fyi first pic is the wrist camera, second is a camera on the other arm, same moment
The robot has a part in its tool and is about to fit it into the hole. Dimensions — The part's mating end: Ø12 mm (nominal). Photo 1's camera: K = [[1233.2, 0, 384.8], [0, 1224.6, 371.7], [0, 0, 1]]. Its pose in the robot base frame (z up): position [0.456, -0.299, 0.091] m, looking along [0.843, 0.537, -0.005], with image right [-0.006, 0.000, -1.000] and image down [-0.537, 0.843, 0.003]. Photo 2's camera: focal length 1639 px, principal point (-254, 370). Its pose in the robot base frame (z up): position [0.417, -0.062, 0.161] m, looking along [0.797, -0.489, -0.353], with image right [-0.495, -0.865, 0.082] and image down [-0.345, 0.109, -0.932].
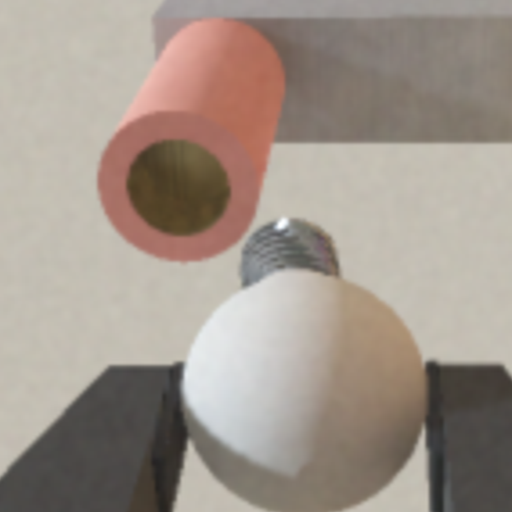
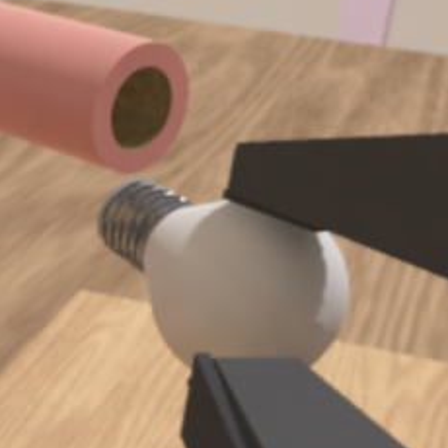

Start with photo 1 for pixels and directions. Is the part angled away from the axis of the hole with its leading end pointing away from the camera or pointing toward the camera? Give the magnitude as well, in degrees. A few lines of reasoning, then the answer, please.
Leading end at (288, 258)
30 mm back along its center line: (308, 413)
If it were straight, that would be at (269, 377)
The difference has a component of 27.2 px away from the camera
At about 8.58 px/mm, that's 27.2 / 8.58 = 3.2 mm
Its rear end leans asin(3.2 / 30) = 6° that way, so its leading end points toward the camera
So: toward, 6 degrees
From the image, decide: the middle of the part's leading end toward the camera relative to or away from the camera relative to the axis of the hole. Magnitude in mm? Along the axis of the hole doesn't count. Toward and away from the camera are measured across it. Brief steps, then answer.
Photo 1: leading end at (288, 258), hole at (178, 188)
Photo 2: leading end at (128, 213), hole at (141, 108)
Let g be the gap along the axis, d the offset away from photo 1's camera, and s the offset to the right in photo 1
s ≈ 15.0 mm
In photo 1 it looks 2.6 mm out along the axis: 0.38 g + 0.92 d - 0.12 s = 2.6
In photo 2 it looks 3.1 mm out along the axis: 0.75 g - 0.66 d - 0.04 s = 3.1
Solving: g = 6.7 mm, d = 2.0 mm
So: away, 2.0 mm
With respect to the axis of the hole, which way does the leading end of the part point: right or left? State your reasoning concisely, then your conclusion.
Leading end at (288, 258)
30 mm back along its center line: (308, 413)
If it were straight, that would be at (269, 377)
The difference has a component of 48.4 px right
At about 9.91 px/mm, that's 48.4 / 9.91 = 4.9 mm
Its rear end leans asin(4.9 / 30) = 9° that way, so its leading end points left
So: left
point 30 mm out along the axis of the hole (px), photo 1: (137, 291)
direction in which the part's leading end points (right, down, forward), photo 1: [-0.13, -0.60, 0.79]
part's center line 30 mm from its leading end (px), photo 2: (262, 302)
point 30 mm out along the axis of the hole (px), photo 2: (305, 156)
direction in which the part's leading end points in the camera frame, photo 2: [-0.41, -0.47, 0.79]
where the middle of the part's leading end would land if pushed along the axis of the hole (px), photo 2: (96, 201)
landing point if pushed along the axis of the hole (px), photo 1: (291, 237)
